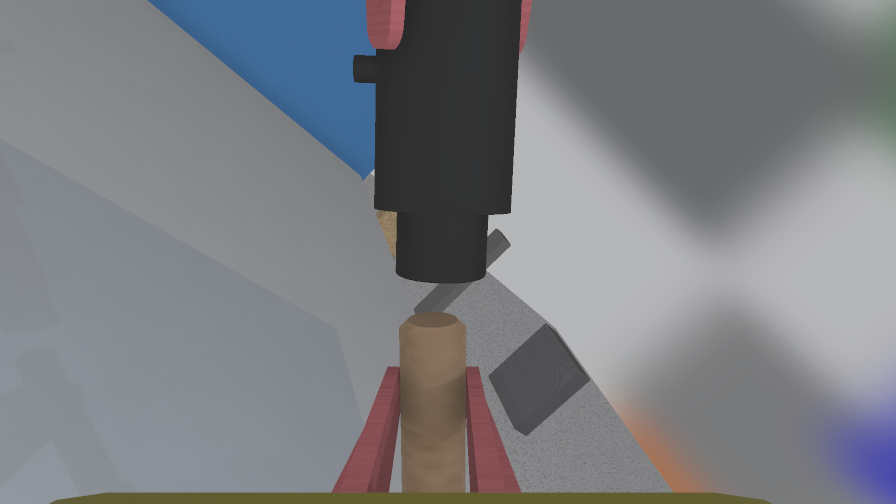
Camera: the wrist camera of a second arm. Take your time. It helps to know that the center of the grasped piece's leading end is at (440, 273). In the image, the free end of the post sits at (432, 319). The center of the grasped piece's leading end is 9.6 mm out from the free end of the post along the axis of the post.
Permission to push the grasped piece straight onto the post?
No. Swing the grasped piece's tail end 2° towards the camera, pivoting on its leading end. Shift the grasped piece 1.9 mm left and 4.5 mm towards the camera. Then push it straight on.
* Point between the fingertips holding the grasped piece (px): (448, 53)
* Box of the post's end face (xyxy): [407, 311, 457, 327]
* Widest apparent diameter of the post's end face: 50 px
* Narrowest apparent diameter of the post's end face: 16 px
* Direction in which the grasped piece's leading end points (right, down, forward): [-0.03, 0.99, 0.17]
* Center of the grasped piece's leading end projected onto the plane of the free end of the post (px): (440, 313)
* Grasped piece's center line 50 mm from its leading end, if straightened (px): (440, 48)
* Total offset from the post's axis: 4.9 mm
